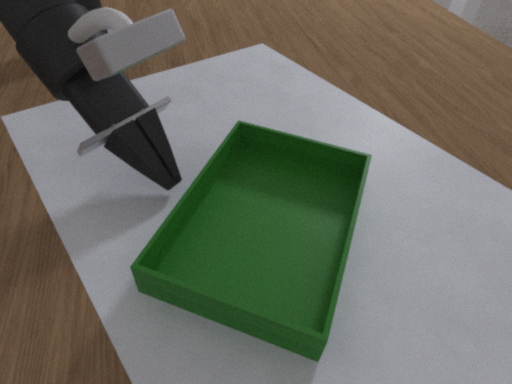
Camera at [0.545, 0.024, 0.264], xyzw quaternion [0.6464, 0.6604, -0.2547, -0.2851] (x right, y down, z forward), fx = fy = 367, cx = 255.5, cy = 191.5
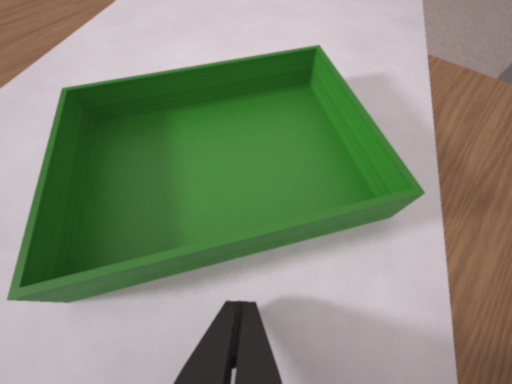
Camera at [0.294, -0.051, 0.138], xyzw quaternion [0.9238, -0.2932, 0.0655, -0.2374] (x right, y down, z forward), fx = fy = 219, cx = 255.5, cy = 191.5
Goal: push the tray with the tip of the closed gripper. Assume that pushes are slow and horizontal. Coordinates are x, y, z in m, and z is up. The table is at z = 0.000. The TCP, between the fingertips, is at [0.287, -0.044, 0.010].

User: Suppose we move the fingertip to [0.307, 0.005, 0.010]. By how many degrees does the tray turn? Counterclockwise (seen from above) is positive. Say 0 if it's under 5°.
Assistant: 0

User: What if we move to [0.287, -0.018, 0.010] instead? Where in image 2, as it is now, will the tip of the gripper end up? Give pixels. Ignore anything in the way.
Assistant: [216, 264]

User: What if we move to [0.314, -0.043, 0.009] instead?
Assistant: [281, 273]

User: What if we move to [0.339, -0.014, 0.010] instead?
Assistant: [283, 209]
